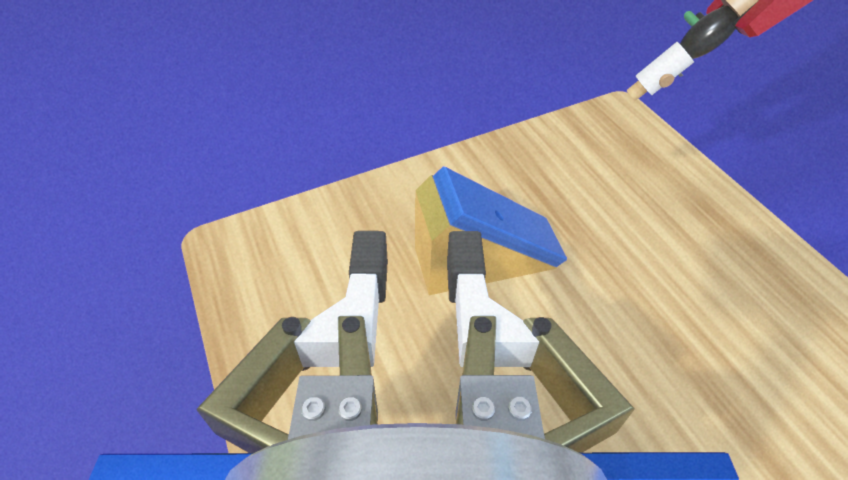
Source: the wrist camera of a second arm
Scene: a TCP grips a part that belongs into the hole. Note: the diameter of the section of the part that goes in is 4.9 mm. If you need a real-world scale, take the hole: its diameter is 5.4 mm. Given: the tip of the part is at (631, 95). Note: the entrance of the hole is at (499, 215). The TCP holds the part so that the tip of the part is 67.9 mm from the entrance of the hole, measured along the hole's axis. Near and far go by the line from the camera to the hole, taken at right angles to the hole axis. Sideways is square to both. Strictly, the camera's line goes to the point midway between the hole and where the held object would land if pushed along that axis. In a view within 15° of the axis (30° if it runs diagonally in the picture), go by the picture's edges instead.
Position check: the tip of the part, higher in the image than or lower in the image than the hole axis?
higher
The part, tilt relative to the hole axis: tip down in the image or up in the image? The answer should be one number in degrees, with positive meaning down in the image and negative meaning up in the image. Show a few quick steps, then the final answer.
Tip at (631, 95)
30 mm back along its center line: (714, 29)
If it were straight, that would be at (712, 27)
The difference has a component of 2.1 px down in the image
At about 3.15 px/mm, that's 2.1 / 3.15 = 0.7 mm
Its back end leans asin(0.7 / 30) = 1° that way, so its tip points up in the image
Answer: -1
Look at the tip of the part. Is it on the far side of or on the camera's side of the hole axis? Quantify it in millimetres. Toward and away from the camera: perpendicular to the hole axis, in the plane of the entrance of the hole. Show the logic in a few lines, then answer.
Tip at (631, 95), hole at (499, 215)
Gap along the axis ≈ 67.9 mm
Pushed straight in, it lands at (491, 211)
Its miss has a component of 3.7 px towards the camera
Scale that way ≈ 0.88 px/mm
Offset = 3.7 / 0.88 = 4.2 mm
Answer: camera's side, 4.2 mm
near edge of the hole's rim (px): (497, 217)
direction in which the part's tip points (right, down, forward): [-0.65, 0.55, 0.53]
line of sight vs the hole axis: 69°
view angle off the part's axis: 86°
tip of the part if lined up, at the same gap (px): (637, 102)
